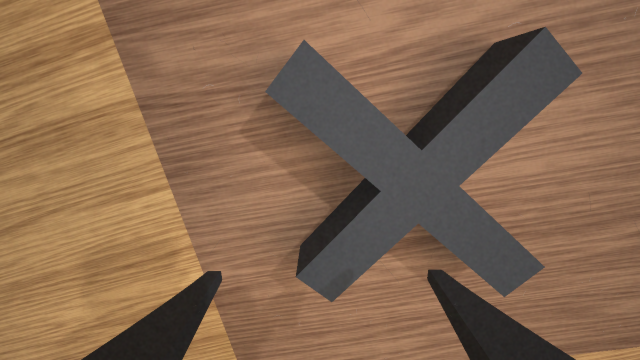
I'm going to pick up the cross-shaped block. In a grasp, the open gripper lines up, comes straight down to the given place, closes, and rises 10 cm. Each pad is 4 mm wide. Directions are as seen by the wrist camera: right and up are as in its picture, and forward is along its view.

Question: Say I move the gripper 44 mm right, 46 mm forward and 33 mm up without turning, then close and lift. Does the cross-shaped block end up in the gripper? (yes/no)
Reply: yes
